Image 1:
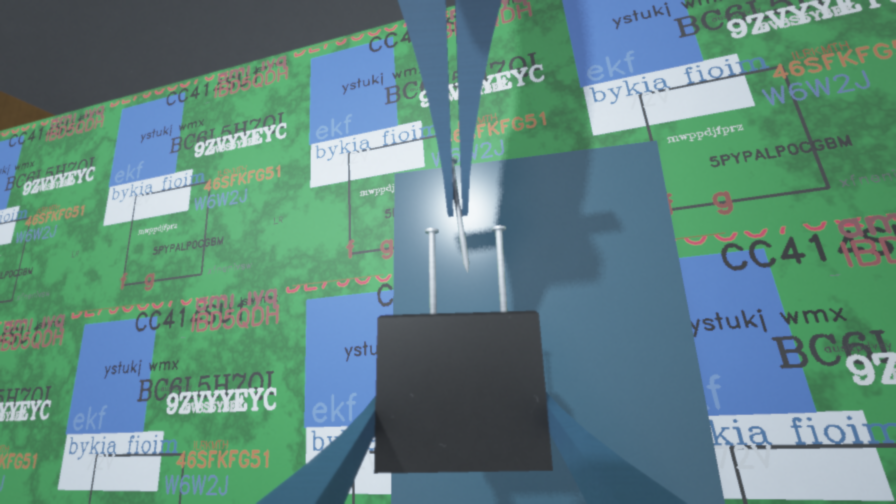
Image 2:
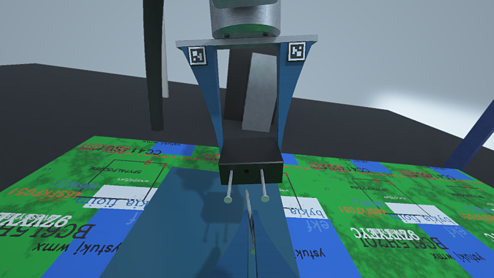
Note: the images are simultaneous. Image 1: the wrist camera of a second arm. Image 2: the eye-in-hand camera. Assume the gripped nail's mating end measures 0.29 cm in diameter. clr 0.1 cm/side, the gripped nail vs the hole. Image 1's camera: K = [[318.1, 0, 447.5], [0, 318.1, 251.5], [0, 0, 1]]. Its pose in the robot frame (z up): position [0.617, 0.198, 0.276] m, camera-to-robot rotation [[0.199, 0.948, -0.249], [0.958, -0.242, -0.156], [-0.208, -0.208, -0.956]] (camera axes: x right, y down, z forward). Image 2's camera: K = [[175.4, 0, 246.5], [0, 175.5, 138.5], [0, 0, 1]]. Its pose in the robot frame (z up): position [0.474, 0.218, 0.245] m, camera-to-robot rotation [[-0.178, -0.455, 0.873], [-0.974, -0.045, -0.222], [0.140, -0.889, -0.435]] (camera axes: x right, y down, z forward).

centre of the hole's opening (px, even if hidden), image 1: [468, 313]
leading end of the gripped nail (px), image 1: [467, 272]
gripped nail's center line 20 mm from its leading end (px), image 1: [461, 230]
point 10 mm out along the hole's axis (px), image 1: [467, 289]
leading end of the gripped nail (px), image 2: [246, 188]
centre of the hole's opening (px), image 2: [246, 171]
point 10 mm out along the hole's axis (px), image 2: [246, 178]
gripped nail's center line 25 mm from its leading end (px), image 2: [249, 211]
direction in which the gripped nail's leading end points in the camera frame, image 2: [-0.11, -0.44, 0.89]
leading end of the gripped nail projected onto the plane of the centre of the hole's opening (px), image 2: [246, 176]
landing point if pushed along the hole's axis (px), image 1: [469, 313]
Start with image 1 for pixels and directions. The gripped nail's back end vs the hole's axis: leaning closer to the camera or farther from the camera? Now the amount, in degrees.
0.0°
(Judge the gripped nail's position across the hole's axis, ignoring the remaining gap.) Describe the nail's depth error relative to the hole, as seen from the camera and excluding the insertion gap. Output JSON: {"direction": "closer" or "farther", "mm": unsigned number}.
{"direction": "farther", "mm": 6}
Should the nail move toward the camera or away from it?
toward
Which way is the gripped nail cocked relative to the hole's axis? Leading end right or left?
right
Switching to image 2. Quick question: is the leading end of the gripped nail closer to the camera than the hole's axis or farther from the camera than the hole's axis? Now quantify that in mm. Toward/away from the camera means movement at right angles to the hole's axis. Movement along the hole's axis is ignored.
6 mm farther
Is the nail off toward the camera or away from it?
away
